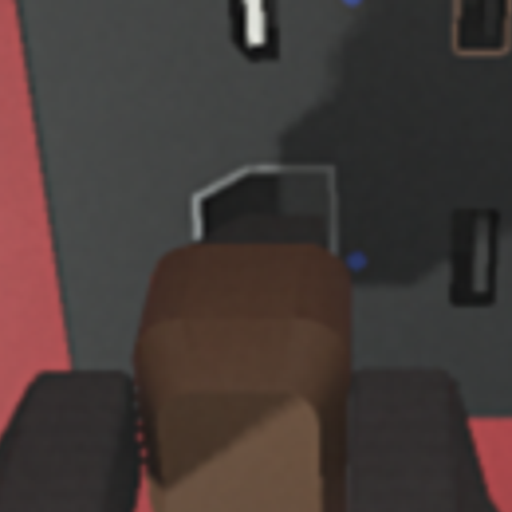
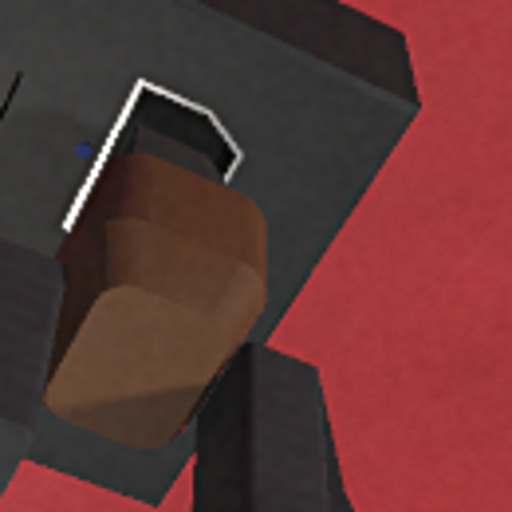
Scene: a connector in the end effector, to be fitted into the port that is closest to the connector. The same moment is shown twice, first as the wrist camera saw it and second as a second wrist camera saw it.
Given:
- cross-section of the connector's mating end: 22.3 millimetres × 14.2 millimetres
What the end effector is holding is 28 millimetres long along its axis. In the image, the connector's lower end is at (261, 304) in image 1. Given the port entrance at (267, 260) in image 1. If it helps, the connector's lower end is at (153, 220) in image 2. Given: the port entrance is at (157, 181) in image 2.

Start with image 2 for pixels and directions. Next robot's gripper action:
It's lined up and straight, so slide it straight in.
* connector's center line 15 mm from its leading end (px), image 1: (251, 388)
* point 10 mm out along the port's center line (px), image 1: (261, 309)
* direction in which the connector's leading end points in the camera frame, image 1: [0.01, -0.56, 0.83]
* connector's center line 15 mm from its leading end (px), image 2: (145, 294)
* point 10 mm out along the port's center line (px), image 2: (152, 224)
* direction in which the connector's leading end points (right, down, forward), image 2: [0.01, -0.56, 0.83]
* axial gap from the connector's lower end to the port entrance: 9.1 mm
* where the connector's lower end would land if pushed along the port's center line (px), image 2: (158, 181)
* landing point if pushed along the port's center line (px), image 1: (266, 260)

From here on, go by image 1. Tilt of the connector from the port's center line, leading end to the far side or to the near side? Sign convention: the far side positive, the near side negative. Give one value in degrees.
0

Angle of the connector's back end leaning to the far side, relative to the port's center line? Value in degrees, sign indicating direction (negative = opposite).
0
